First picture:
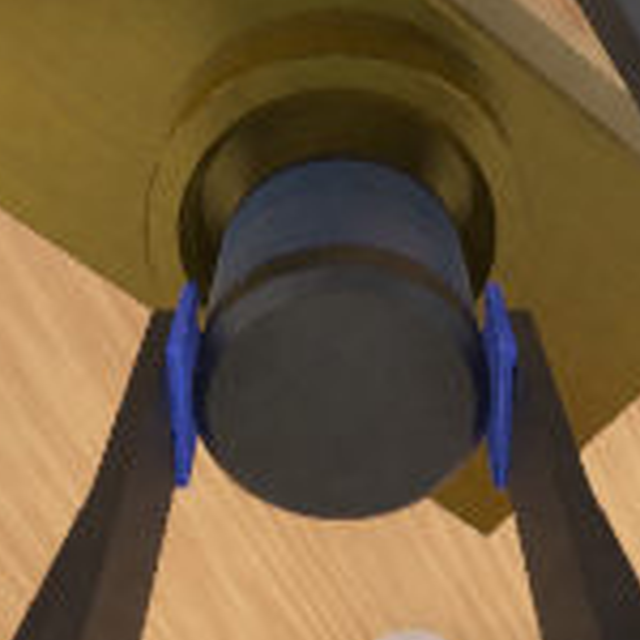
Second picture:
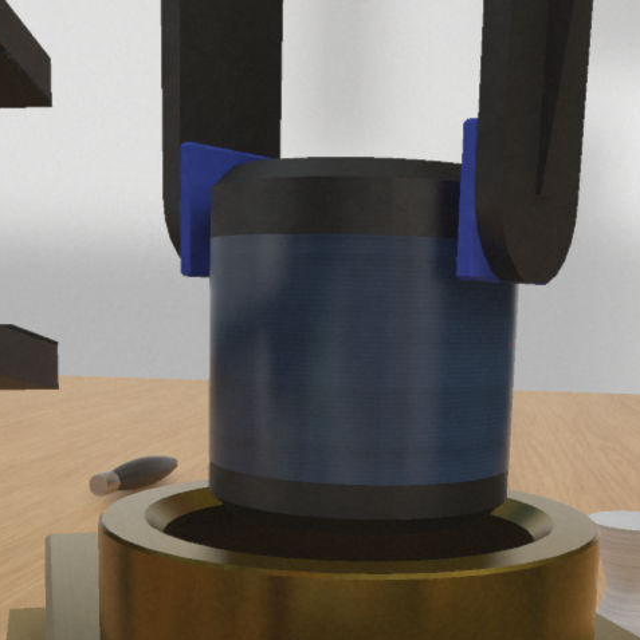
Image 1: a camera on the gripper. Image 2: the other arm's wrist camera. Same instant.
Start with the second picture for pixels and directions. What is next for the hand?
It's lined up and straight, so slide it straight in.
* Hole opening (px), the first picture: (337, 239)
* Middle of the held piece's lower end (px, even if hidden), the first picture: (341, 255)
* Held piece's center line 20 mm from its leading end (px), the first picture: (341, 332)
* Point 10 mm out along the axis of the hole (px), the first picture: (337, 273)
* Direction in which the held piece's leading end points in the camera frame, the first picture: [0.00, -0.35, 0.94]
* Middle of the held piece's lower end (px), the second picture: (357, 506)
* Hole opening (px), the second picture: (348, 512)
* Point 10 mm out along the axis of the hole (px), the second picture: (350, 421)
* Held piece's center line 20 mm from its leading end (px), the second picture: (362, 326)
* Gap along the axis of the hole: 0 mm
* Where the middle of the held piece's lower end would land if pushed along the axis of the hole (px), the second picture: (357, 508)
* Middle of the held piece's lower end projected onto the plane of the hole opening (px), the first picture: (341, 255)
